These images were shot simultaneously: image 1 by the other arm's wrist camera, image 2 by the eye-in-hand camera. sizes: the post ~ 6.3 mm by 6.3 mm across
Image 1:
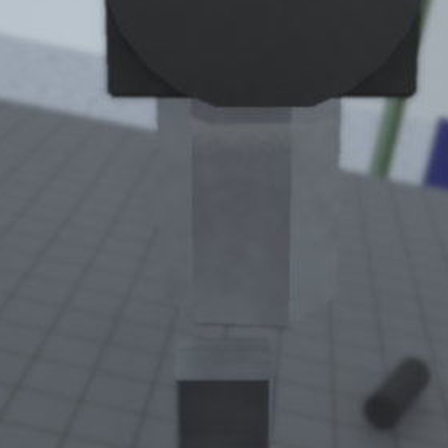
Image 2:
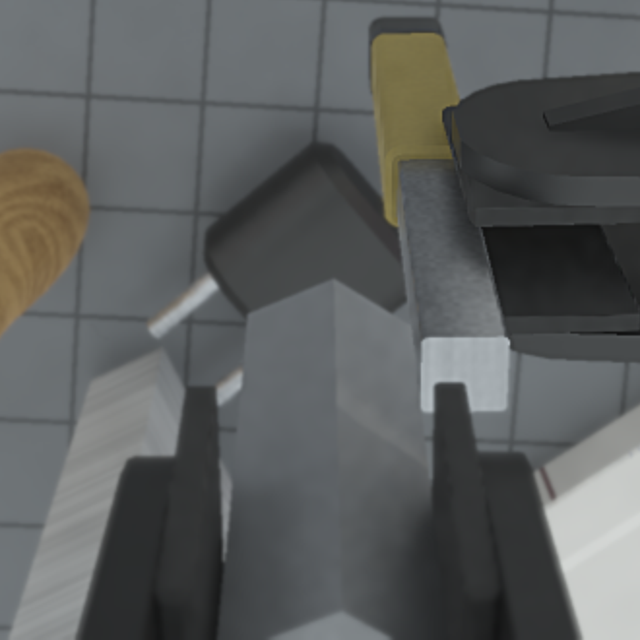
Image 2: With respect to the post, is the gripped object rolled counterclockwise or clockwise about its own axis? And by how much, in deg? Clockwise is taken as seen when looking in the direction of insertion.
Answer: clockwise, 5.6 degrees
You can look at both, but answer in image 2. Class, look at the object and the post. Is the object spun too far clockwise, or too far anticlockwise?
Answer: clockwise
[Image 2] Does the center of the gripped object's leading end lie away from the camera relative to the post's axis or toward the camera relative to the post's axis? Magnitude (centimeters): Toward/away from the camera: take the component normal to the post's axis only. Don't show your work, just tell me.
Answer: toward, 0.3 cm
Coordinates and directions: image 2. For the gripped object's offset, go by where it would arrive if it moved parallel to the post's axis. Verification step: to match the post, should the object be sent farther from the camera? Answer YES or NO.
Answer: YES
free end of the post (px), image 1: [223, 357]
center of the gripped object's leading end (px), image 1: [246, 296]
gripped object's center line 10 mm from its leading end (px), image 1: [247, 169]
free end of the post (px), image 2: [464, 374]
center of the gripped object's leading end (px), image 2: [325, 357]
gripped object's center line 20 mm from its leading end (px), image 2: [327, 577]
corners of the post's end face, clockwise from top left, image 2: [421, 337], [509, 336], [506, 411], [420, 412]
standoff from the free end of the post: 0.0 cm
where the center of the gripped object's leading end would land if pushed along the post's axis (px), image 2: [325, 356]
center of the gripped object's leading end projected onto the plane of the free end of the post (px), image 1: [246, 298]
